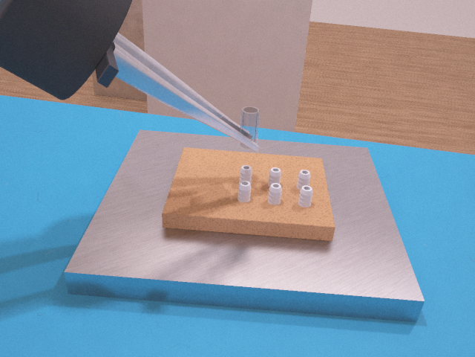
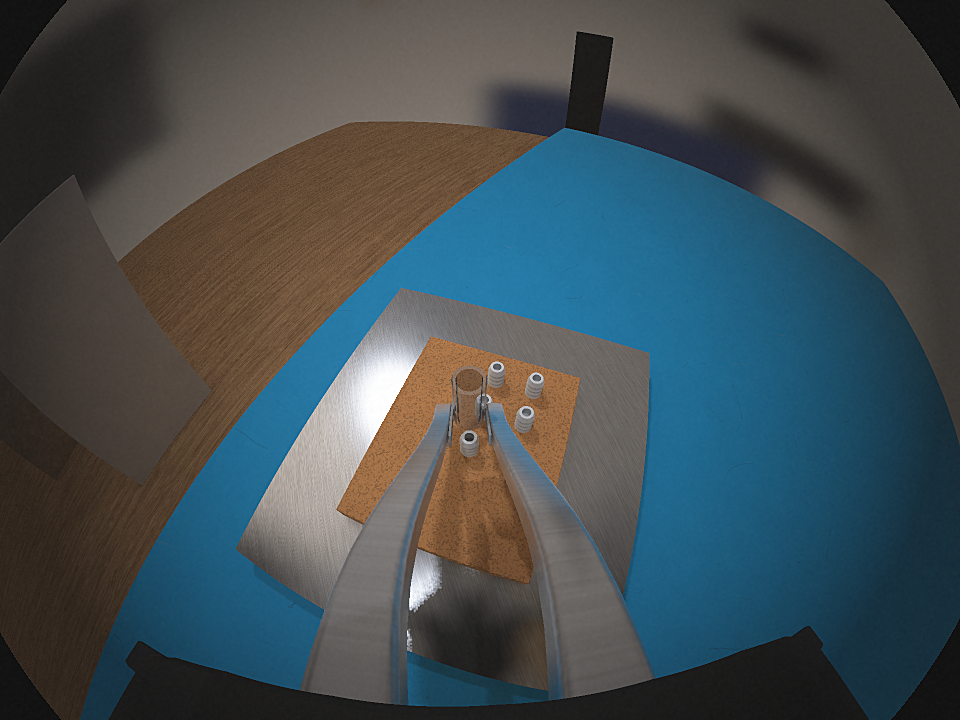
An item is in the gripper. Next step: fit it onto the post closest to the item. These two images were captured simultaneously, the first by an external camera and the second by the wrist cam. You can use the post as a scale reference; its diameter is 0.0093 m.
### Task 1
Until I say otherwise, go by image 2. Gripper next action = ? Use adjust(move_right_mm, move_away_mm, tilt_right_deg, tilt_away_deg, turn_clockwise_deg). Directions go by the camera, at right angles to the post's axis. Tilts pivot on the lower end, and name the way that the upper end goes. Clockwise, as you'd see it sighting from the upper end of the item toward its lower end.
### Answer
adjust(0.1, 0.1, 0, 0, 0)
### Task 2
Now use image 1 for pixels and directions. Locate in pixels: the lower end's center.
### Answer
(248, 144)
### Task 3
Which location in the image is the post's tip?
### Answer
(246, 167)
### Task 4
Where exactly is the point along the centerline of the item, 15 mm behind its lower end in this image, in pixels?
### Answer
(249, 125)
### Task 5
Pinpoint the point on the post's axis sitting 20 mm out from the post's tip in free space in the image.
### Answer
(248, 143)
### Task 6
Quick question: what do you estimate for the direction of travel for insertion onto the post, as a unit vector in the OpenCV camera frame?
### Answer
[-0.06, 0.84, 0.54]
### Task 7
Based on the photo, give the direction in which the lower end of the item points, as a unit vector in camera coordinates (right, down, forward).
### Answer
[-0.06, 0.84, 0.54]
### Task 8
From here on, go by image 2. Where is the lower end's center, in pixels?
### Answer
(469, 417)
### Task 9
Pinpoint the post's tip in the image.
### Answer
(469, 437)
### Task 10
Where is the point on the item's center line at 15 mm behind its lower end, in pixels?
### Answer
(469, 398)
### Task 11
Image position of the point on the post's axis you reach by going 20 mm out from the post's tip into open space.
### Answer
(469, 416)
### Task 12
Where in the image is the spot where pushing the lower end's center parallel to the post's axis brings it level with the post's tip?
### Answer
(469, 437)
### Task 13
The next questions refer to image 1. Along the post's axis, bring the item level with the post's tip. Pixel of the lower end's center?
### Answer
(246, 167)
